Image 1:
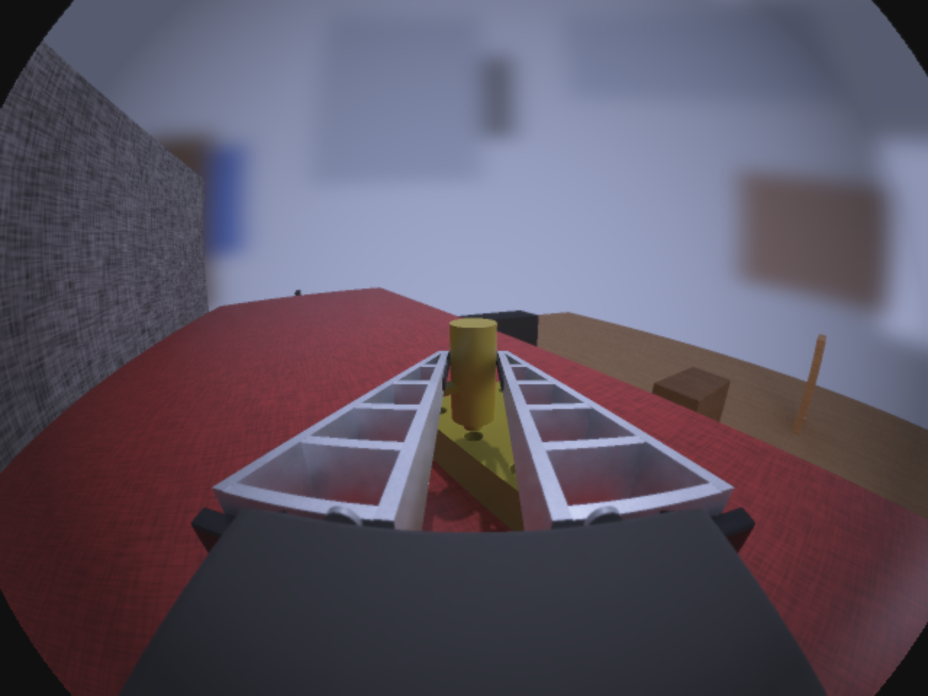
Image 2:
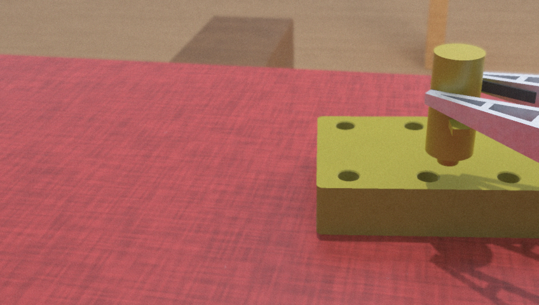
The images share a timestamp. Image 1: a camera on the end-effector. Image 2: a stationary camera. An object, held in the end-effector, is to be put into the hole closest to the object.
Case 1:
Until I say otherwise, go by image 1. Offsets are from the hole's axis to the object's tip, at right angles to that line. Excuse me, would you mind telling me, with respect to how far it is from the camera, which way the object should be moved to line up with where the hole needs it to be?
Farther from the camera

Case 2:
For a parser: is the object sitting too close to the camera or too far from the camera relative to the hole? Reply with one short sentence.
It is too close to the camera.

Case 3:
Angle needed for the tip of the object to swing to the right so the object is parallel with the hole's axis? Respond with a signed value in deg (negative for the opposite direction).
0.0

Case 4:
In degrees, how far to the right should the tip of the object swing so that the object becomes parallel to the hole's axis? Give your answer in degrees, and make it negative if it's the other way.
0.0
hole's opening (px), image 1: [473, 435]
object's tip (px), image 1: [473, 426]
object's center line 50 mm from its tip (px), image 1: [473, 329]
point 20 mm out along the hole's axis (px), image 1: [473, 403]
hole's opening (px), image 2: [427, 176]
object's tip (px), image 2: [447, 161]
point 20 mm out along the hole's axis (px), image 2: [431, 138]
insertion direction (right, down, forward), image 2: [0.03, 0.89, 0.46]
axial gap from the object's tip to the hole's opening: 11.1 mm
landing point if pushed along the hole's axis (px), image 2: [445, 182]
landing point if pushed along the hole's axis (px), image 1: [473, 444]
